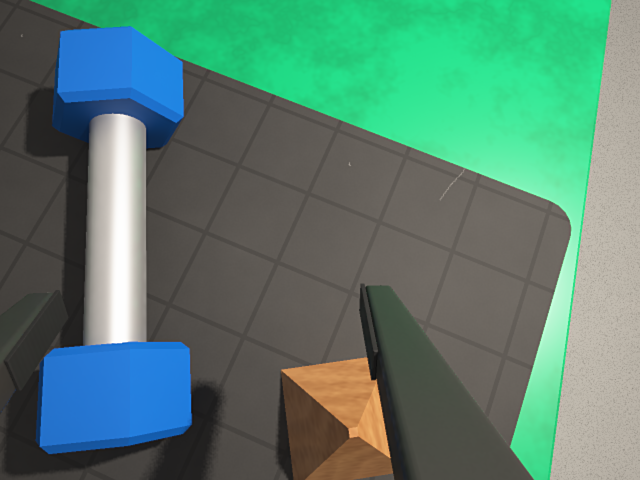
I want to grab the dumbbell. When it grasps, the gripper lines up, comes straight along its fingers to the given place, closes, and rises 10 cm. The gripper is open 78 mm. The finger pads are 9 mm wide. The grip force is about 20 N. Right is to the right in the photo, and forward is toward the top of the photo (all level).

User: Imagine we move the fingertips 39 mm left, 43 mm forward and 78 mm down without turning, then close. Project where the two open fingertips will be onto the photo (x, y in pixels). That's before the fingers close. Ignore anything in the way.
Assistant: [72, 229] and [251, 226]

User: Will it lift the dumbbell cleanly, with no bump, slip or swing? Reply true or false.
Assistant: true

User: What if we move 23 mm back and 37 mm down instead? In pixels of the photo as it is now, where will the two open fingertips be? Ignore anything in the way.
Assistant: [109, 389] and [349, 382]

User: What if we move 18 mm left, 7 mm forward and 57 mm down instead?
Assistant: [91, 306] and [297, 301]
